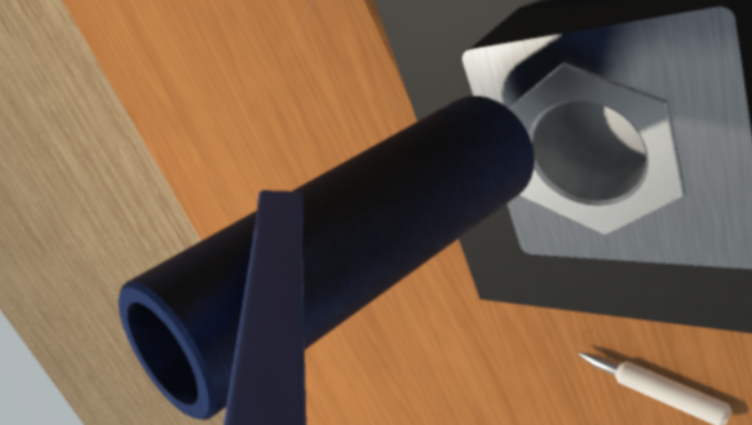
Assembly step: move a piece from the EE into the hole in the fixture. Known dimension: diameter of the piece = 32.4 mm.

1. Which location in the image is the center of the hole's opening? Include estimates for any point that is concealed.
(584, 154)
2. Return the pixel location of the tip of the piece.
(483, 150)
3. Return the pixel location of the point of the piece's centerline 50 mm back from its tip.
(365, 224)
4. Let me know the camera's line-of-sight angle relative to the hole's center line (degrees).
37 degrees
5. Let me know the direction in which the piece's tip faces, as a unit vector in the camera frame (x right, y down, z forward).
[0.73, -0.44, 0.53]
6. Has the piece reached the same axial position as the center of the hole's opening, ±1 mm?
no
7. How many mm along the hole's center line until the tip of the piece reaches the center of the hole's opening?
21 mm
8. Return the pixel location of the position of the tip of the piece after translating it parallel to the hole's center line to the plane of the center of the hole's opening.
(517, 115)
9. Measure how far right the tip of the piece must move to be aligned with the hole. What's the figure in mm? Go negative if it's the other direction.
22
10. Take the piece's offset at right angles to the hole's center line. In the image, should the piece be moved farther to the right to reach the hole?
Yes
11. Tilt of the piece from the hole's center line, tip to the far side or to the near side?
far side
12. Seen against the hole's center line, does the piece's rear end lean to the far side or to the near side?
near side
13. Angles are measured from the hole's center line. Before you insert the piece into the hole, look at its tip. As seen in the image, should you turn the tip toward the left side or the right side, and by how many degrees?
The left side, 9 degrees
